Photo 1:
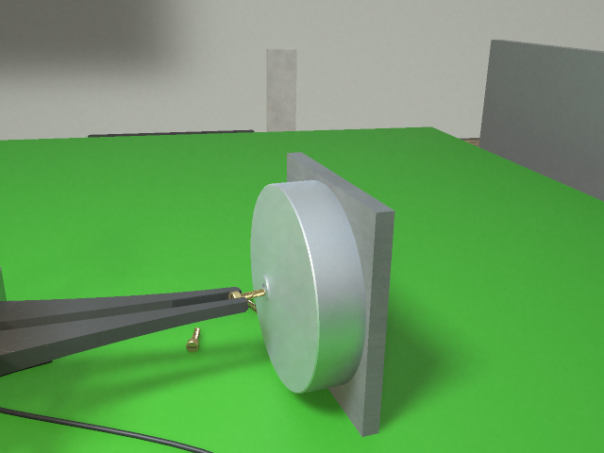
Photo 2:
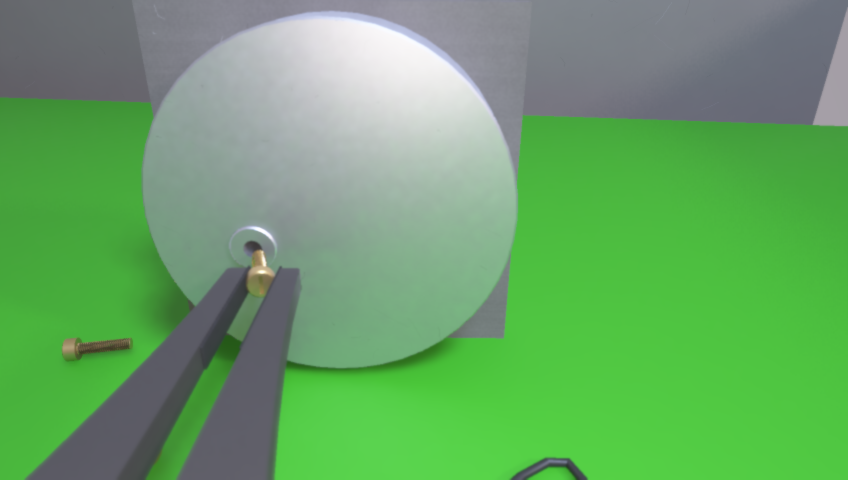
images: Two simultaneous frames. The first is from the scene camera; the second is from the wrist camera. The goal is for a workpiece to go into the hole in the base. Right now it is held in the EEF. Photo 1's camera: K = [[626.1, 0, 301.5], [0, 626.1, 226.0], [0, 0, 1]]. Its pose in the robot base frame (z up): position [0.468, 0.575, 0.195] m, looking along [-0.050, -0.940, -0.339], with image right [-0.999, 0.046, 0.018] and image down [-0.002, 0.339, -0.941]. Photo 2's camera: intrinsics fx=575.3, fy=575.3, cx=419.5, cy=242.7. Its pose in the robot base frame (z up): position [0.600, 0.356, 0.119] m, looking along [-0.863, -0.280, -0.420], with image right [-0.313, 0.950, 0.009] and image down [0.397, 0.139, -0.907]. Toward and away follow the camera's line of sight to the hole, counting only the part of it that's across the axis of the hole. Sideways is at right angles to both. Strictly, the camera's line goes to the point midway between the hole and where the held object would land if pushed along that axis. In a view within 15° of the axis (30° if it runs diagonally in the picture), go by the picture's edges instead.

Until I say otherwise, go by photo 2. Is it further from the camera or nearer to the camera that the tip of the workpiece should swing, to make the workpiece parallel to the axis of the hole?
Nearer
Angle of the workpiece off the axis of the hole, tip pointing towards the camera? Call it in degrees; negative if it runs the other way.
-13
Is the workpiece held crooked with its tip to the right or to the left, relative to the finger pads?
Left
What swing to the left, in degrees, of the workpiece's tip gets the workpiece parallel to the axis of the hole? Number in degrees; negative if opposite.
-12
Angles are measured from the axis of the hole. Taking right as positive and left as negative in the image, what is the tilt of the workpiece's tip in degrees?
-12°
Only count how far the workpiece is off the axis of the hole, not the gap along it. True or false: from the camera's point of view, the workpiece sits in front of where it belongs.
False
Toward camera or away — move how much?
0.7 mm toward the camera.
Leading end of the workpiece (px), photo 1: (263, 292)
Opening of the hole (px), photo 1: (263, 287)
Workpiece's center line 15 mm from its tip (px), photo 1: (240, 297)
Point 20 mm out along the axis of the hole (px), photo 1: (228, 292)
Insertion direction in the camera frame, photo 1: [0.94, -0.10, 0.33]
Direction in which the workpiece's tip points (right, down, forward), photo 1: [0.79, -0.13, 0.60]
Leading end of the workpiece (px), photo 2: (258, 256)
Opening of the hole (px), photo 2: (252, 249)
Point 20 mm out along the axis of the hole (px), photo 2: (231, 282)
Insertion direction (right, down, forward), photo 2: [0.01, -0.42, 0.91]
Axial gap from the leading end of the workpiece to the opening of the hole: 0.7 mm
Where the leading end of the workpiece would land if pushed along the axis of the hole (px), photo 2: (259, 255)
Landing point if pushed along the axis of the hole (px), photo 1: (264, 291)
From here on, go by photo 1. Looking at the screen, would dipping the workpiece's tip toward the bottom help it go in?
Yes
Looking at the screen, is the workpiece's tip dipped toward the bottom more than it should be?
No
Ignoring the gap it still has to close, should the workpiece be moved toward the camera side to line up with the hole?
No
